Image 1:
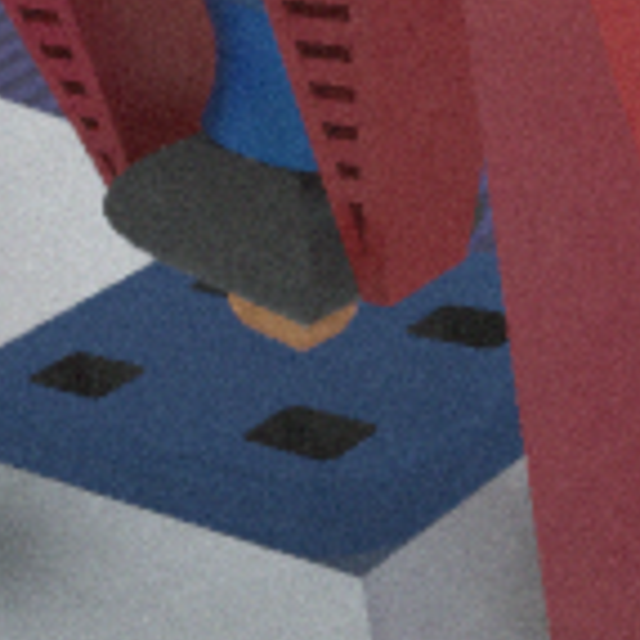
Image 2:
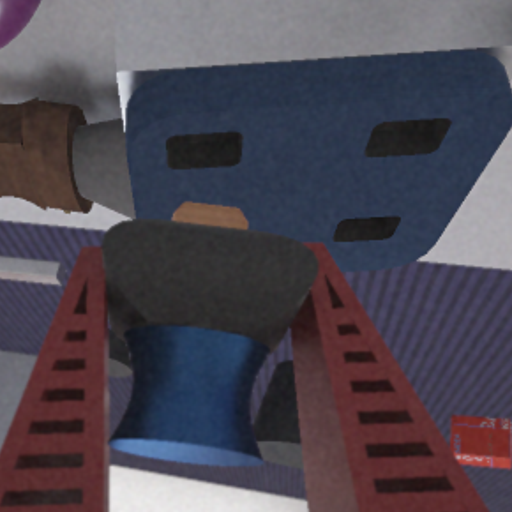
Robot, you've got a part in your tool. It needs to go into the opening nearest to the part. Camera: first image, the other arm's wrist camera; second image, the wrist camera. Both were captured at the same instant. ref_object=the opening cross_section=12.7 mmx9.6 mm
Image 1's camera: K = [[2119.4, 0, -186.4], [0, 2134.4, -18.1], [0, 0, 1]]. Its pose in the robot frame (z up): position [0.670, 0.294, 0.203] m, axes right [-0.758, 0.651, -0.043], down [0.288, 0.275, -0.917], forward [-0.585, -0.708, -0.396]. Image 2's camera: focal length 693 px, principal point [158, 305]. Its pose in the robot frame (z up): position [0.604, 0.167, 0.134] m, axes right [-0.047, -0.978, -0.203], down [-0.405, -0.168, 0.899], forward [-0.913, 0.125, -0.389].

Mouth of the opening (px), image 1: [309, 432]
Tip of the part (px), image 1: [292, 324]
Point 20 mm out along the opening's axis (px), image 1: [281, 260]
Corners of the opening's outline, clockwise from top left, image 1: [236, 438], [291, 403], [384, 426], [330, 463]
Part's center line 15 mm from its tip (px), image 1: [288, 197]
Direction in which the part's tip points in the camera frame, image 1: [0.10, 0.94, 0.33]
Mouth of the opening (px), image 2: [204, 151]
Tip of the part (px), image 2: [209, 216]
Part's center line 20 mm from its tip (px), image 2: [197, 331]
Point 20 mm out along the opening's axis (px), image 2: [213, 256]
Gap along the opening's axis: 12.7 mm
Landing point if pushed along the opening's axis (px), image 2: [204, 151]
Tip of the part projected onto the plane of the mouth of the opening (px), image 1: [309, 432]
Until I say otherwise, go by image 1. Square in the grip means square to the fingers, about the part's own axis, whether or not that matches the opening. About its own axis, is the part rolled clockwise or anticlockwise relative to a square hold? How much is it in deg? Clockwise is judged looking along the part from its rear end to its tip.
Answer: 0°
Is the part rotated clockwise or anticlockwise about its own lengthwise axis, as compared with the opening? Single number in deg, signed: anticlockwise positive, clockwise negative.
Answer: -5
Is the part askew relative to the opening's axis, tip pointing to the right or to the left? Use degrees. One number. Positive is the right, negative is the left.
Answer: -7
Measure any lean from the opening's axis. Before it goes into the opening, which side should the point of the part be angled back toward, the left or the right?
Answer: It should be angled back toward the right.
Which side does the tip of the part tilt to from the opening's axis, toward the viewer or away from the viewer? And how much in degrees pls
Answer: 6° away
